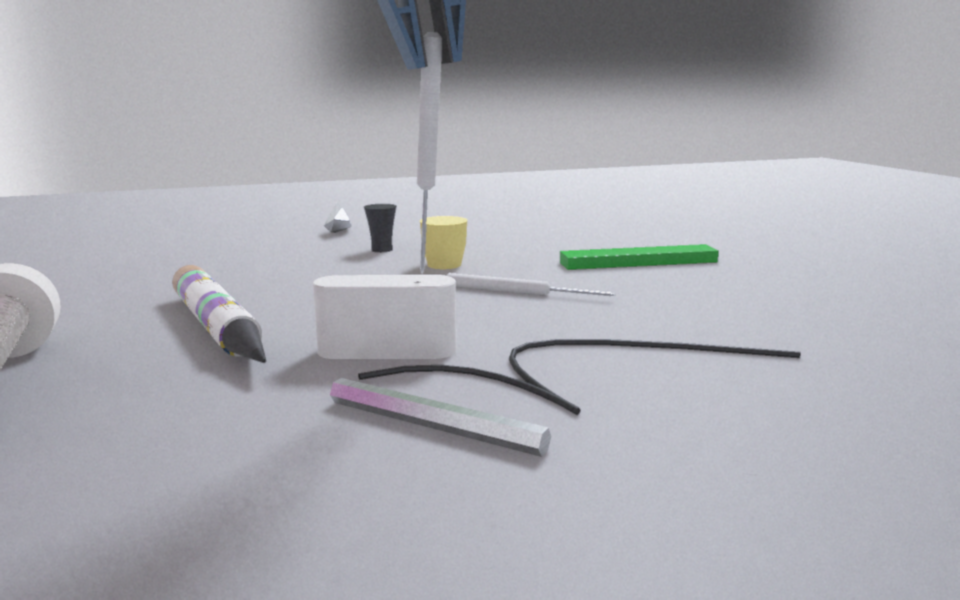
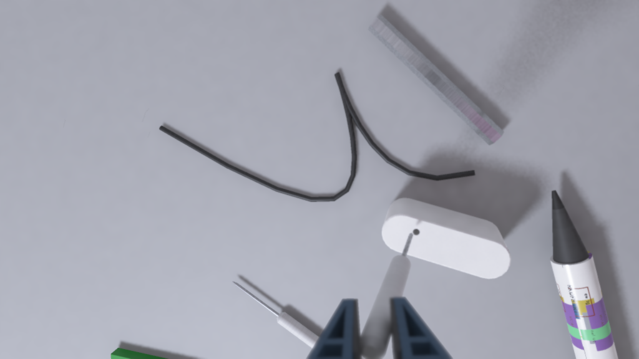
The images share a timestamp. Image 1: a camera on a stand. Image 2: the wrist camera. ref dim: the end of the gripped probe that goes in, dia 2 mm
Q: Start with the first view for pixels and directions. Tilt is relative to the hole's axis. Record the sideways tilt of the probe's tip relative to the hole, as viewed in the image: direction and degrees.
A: Left, 4.1°
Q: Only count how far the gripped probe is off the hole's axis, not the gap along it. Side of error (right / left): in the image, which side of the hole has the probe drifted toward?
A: Right
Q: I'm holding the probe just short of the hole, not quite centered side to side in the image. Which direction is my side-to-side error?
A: Rightward.
